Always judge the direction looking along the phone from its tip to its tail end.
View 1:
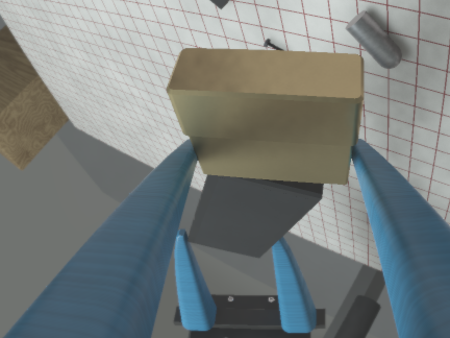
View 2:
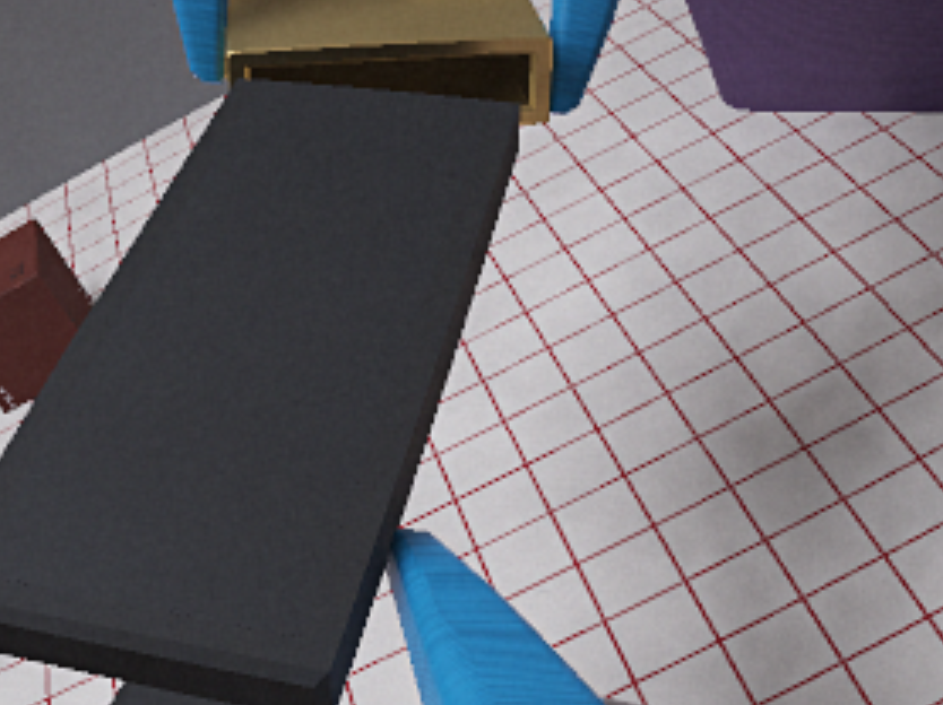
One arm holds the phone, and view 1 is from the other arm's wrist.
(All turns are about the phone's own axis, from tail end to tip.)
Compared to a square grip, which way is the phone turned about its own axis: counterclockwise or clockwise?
clockwise

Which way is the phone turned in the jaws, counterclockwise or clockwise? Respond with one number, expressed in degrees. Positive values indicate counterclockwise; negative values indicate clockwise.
-8
